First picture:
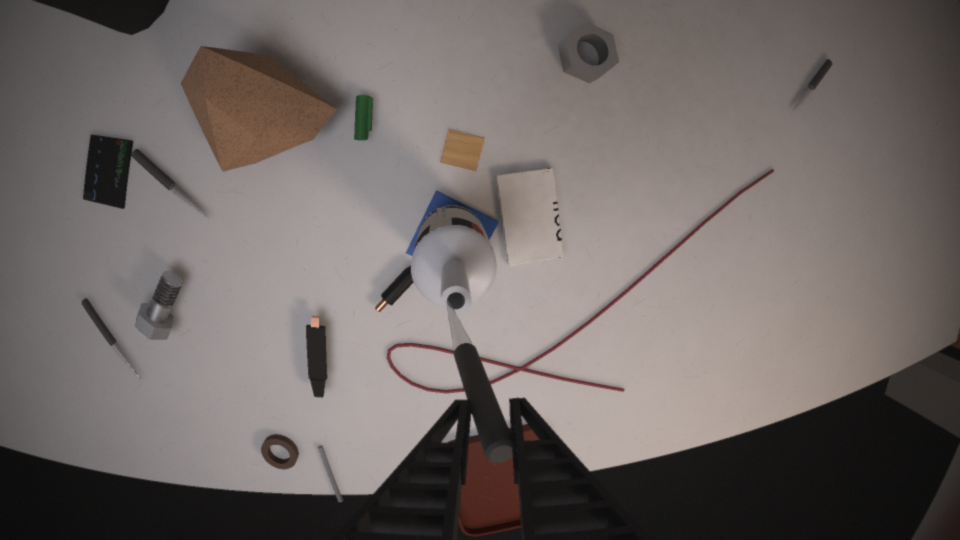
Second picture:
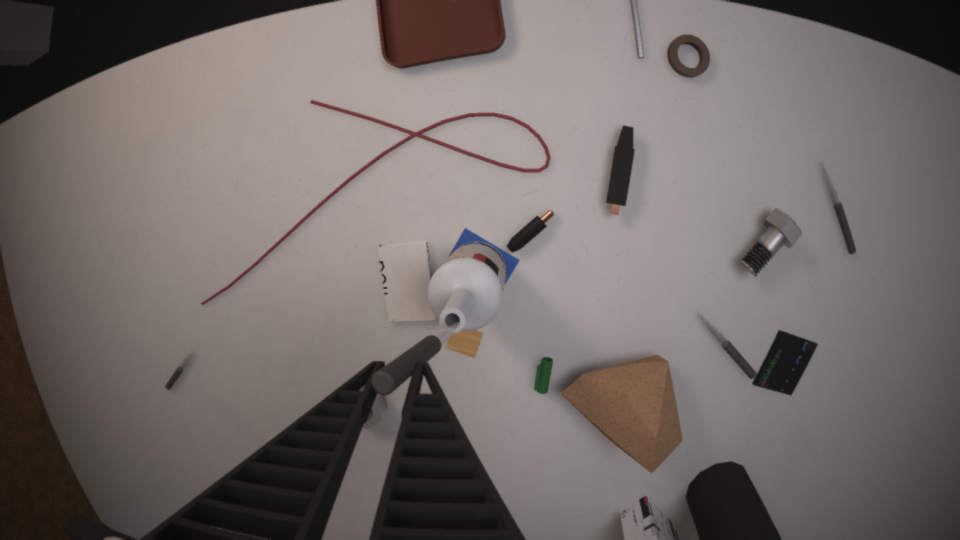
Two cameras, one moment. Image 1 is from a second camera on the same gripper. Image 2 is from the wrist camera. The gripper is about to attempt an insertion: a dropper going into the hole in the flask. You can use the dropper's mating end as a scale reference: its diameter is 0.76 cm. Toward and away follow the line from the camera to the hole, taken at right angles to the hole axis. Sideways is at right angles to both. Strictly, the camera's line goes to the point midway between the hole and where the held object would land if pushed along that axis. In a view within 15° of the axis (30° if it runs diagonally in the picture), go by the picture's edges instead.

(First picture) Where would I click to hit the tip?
(447, 301)
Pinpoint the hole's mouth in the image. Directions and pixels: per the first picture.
(456, 300)
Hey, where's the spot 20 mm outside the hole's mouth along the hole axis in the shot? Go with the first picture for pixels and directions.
(457, 318)
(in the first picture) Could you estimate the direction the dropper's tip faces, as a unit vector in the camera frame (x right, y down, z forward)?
[-0.21, -0.35, 0.91]
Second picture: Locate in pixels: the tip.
(459, 323)
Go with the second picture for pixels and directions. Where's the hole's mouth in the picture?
(452, 320)
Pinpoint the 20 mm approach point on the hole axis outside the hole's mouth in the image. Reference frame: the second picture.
(446, 333)
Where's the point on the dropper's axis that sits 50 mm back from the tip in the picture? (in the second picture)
(426, 349)
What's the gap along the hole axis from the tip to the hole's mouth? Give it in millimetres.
1.9 mm
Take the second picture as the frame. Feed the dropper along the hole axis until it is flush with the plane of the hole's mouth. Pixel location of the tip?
(459, 322)
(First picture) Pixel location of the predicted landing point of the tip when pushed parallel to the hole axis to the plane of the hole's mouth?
(447, 299)
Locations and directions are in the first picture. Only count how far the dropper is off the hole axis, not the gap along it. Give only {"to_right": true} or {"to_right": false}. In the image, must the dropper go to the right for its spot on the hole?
{"to_right": true}
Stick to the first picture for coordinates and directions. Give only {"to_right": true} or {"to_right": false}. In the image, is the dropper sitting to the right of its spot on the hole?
{"to_right": false}
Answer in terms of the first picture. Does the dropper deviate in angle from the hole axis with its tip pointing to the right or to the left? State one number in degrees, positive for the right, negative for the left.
-8
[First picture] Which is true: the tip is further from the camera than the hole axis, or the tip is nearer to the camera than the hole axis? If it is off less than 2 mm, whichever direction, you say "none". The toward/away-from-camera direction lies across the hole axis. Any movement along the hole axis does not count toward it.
none
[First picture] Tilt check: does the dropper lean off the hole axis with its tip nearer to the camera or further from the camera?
Nearer
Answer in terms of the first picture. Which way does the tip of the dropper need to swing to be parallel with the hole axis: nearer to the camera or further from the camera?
Further
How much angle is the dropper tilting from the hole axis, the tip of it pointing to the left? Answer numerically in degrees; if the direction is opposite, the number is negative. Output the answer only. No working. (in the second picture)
-9
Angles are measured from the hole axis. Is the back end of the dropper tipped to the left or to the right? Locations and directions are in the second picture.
left
